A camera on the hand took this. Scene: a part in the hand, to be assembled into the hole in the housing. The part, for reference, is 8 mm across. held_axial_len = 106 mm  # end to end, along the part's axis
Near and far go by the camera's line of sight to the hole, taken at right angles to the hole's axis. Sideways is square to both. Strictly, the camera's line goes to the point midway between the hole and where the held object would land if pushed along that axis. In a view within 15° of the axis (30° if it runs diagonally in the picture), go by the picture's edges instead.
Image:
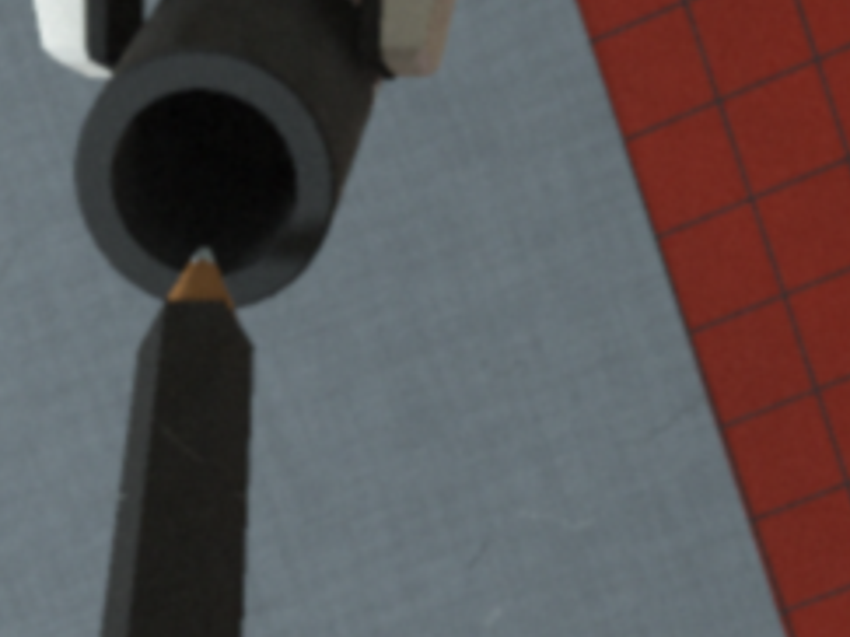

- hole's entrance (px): (203, 184)
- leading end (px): (204, 253)

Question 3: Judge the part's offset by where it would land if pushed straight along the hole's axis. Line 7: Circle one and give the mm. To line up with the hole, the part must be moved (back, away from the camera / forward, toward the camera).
Forward, toward the camera, 4.5 mm
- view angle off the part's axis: 21.2°
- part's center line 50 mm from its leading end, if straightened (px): (59, 570)

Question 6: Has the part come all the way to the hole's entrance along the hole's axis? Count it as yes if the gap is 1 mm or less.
yes
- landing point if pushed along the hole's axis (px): (204, 252)
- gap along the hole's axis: 0.2 mm

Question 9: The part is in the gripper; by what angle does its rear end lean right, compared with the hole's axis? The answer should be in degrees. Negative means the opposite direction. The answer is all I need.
7.2

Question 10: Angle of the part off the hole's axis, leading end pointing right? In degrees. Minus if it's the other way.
-7.2
